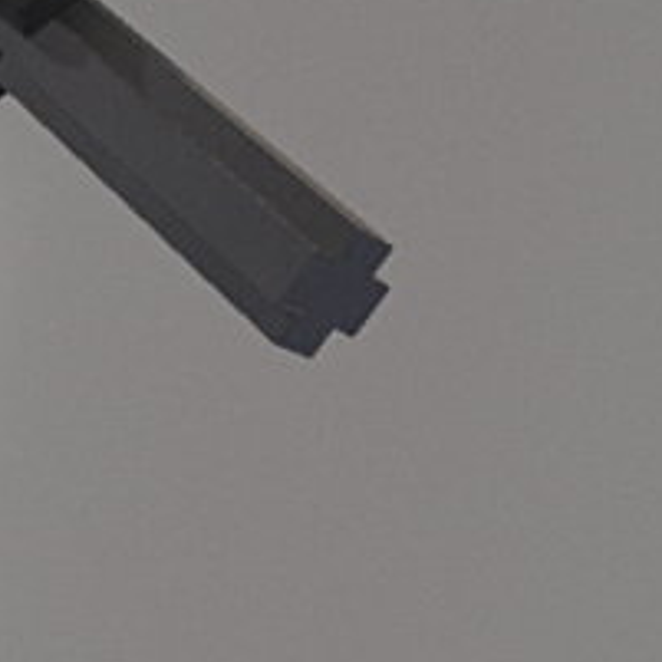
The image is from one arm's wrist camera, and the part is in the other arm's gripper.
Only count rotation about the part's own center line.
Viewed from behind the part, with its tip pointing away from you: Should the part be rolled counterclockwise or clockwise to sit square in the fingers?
Counterclockwise
